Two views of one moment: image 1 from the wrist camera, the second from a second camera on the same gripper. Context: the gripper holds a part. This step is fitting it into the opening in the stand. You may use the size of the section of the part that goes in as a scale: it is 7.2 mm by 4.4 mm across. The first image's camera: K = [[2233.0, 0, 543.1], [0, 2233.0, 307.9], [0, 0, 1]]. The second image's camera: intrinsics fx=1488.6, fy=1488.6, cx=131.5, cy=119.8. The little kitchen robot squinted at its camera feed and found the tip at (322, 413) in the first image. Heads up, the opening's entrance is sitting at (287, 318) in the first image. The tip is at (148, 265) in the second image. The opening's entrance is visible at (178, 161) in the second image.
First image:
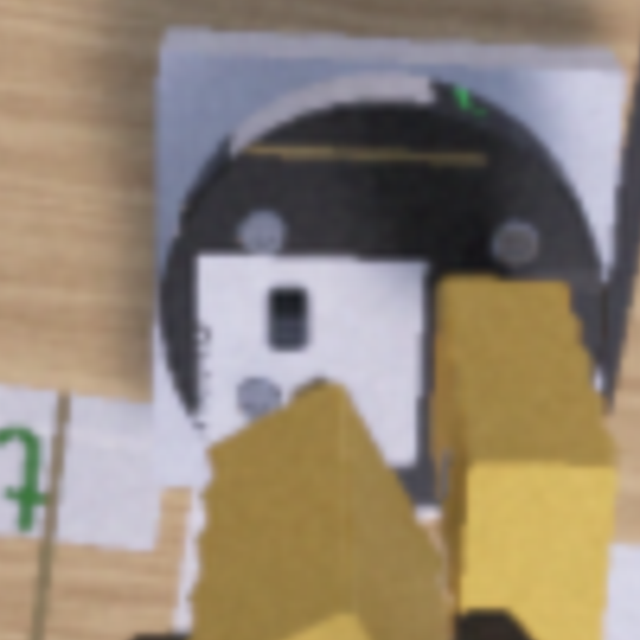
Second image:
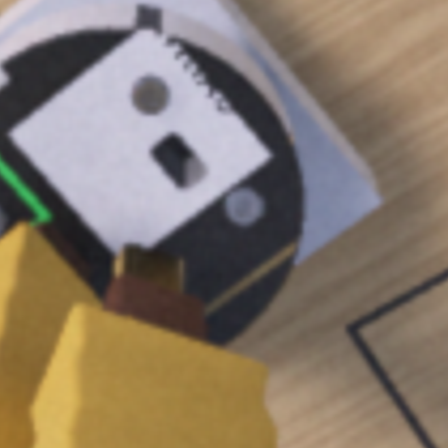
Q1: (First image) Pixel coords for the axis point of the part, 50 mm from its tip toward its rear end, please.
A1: (328, 628)

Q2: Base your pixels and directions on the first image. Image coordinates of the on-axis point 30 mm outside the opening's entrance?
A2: (279, 422)

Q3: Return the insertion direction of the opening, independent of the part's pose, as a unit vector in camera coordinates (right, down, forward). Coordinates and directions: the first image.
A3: [-0.08, -0.32, 0.95]

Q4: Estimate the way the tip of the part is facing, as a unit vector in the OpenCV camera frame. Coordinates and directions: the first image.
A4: [-0.10, -0.27, 0.96]

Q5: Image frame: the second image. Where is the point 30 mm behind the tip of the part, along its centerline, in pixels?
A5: (149, 420)

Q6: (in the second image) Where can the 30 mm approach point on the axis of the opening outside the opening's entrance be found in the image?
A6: (179, 261)

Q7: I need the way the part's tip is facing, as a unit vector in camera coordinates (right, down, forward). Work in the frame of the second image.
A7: [0.01, -0.37, 0.93]

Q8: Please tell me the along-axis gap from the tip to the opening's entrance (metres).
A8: 0.026 m

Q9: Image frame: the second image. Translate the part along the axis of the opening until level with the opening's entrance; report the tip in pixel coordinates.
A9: (152, 178)

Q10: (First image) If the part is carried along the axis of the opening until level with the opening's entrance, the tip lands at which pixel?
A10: (325, 322)

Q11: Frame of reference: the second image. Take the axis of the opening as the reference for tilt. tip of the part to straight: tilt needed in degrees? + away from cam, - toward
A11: +2.9°

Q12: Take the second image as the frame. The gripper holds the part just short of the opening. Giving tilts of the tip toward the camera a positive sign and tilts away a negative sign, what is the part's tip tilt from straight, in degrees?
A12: +2.9°

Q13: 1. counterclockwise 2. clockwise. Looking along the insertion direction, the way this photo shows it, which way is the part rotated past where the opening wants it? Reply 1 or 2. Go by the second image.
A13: 1

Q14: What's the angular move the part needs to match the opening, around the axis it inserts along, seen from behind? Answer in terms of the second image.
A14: 30.0 degrees clockwise

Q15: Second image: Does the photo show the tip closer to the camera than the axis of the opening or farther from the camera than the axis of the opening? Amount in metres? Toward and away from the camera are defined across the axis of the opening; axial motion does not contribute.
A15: Farther, 0.002 m

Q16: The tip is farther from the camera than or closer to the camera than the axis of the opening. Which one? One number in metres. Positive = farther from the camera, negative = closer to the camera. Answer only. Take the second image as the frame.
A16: 0.002
